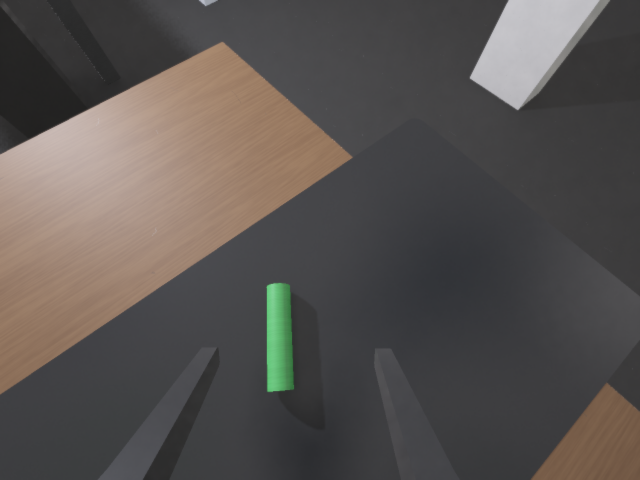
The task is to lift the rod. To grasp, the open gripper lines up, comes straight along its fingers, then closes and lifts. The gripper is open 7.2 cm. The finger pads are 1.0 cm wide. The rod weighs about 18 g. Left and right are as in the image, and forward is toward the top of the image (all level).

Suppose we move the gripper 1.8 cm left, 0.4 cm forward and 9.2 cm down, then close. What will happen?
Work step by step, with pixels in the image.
Open fingertips: [231, 357] and [328, 358]
Their height above the table: 0.8 cm
Way in: clear.
The fingers overlap it by 1.8 cm from their tips.
Width at the pads: 1.8 cm
Once gripped, the pads press on it about 5° from head-on.
Weight: about 18 g
Center of mass: [279, 335]
The pads can hold that.
Answer: It's held firmly, and lifts cleanly.

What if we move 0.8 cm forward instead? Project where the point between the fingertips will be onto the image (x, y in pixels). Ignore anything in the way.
[297, 337]

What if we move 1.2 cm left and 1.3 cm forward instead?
[273, 326]
